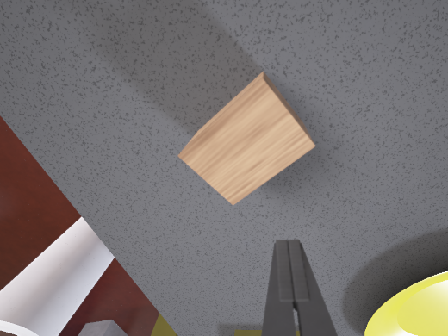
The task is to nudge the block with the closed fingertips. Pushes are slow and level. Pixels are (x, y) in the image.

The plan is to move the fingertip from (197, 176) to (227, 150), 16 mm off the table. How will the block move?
It slides along with almost no turn.
